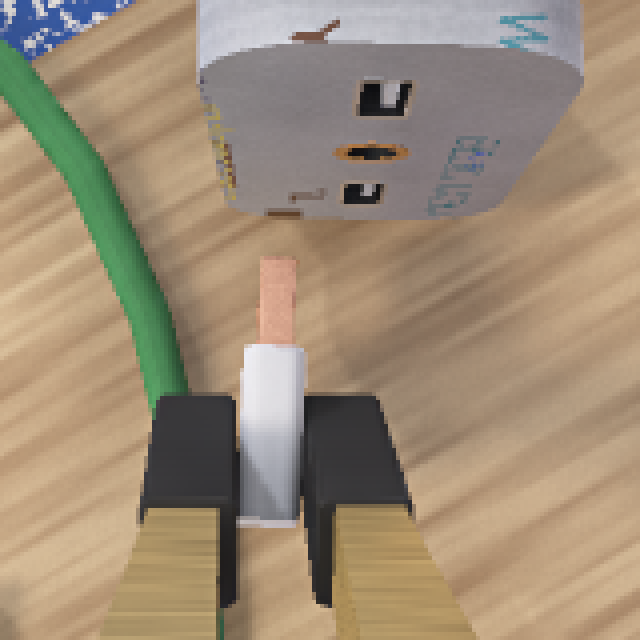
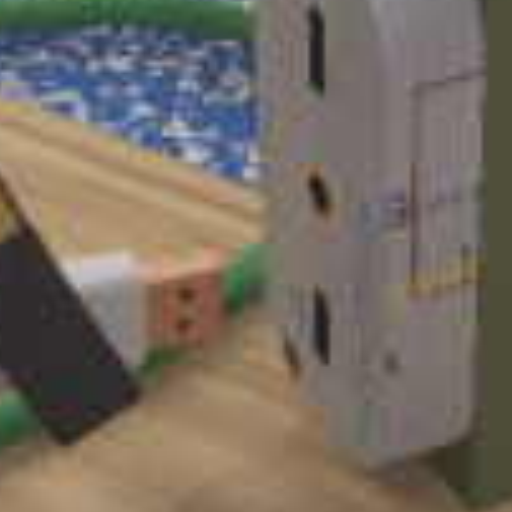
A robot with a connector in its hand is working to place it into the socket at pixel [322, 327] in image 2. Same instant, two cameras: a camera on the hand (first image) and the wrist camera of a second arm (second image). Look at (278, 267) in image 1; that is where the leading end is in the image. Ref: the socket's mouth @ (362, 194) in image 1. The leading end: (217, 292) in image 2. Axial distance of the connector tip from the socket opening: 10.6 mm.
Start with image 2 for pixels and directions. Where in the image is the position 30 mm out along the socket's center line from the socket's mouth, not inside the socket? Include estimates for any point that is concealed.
(120, 390)
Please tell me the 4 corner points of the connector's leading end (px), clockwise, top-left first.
(213, 248), (226, 267), (221, 335), (209, 316)
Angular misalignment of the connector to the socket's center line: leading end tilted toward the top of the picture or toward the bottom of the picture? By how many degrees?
5° down
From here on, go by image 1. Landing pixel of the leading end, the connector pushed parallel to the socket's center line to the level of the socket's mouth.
(278, 190)
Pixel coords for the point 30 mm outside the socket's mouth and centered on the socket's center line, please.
(363, 414)
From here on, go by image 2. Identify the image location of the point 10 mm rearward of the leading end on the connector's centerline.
(149, 306)
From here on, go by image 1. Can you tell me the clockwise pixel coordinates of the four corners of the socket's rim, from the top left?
(345, 183), (383, 183), (377, 204), (342, 203)
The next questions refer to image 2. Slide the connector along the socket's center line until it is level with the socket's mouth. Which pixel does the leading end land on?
(286, 271)
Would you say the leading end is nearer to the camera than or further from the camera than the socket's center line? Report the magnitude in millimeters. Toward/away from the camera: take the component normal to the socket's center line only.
7 mm further
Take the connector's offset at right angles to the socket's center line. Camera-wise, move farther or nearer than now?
Nearer
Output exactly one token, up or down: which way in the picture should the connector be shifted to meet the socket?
down
